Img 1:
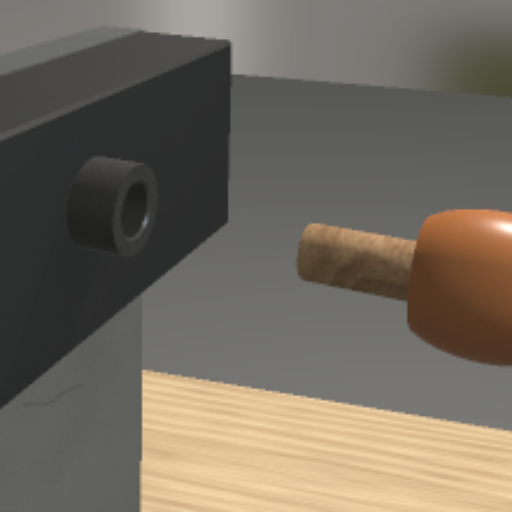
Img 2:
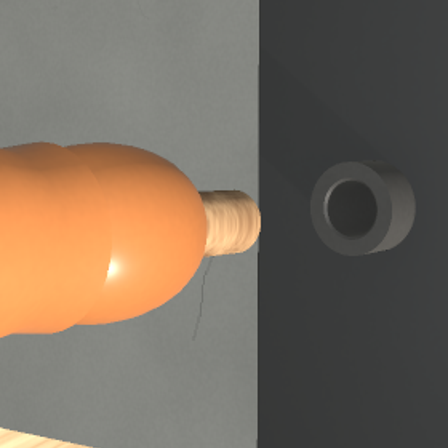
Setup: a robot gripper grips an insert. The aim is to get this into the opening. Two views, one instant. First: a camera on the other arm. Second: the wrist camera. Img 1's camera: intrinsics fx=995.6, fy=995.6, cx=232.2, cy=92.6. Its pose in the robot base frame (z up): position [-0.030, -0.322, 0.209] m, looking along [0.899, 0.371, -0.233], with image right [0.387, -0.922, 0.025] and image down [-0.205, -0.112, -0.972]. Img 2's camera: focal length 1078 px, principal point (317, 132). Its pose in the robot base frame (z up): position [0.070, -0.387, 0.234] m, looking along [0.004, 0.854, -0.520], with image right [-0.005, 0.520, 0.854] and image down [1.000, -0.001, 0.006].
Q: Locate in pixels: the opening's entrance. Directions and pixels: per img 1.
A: (136, 210)
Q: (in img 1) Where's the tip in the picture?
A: (306, 251)
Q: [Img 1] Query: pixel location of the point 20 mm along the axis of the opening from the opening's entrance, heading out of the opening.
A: (278, 235)
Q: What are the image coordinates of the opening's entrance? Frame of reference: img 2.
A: (350, 208)
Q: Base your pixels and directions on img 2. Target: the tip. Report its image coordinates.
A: (236, 221)
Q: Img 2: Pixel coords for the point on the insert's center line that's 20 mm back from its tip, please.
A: (117, 231)
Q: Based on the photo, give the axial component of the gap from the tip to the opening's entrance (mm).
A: 23.8
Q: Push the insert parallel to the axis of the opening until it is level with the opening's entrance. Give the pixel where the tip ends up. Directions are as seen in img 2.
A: (340, 208)
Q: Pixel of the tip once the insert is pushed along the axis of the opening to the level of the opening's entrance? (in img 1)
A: (136, 220)
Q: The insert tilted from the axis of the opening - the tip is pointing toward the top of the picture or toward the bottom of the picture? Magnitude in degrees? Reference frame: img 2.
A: 1° down
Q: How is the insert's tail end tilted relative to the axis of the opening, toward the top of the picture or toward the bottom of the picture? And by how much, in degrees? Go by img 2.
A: 1° up
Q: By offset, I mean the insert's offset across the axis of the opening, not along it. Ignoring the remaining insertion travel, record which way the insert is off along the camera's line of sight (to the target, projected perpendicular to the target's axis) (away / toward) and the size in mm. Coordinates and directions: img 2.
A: Away, 1.4 mm
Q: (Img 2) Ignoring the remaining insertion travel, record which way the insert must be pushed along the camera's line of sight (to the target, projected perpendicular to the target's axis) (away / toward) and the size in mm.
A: Toward, 1.4 mm
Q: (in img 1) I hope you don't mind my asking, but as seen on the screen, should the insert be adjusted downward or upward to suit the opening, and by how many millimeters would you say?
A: Upward, 1.3 mm
